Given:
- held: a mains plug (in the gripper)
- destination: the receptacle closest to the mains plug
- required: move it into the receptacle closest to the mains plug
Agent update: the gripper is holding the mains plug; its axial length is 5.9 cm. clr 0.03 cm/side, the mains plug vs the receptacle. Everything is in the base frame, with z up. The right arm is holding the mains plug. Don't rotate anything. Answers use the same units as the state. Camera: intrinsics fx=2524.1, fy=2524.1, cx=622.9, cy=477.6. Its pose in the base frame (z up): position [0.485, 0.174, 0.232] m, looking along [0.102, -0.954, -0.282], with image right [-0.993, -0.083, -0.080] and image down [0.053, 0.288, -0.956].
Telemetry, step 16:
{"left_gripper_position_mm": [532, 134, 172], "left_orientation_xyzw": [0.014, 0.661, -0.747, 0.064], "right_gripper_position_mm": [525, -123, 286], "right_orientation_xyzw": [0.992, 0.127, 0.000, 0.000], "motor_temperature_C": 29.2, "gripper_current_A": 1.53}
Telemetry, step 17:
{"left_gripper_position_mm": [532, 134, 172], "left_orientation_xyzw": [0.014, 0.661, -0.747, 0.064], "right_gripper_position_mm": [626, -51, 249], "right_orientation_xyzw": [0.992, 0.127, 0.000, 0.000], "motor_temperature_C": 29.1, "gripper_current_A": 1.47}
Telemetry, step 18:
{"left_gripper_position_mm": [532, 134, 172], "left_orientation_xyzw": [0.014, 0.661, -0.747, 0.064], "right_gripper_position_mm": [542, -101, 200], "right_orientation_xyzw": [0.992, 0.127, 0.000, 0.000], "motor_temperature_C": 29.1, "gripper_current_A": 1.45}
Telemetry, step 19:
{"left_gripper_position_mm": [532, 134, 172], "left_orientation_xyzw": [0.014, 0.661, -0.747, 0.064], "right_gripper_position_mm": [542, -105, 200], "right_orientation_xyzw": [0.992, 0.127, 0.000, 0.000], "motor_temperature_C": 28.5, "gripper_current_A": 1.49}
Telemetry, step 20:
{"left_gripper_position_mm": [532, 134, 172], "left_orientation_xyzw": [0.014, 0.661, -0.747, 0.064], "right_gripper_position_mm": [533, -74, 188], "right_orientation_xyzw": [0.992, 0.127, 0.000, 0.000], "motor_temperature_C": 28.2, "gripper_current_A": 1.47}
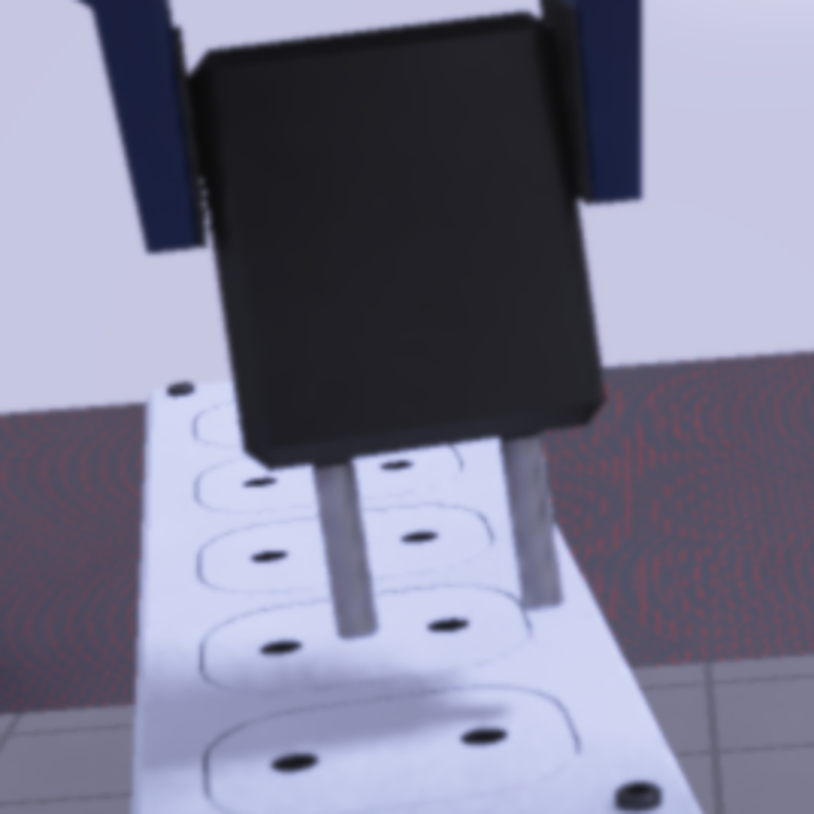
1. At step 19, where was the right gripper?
[542, -105, 200]
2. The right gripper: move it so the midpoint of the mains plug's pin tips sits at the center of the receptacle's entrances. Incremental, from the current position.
[6, 8, -10]
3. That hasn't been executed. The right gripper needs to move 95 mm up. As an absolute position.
[533, -74, 283]
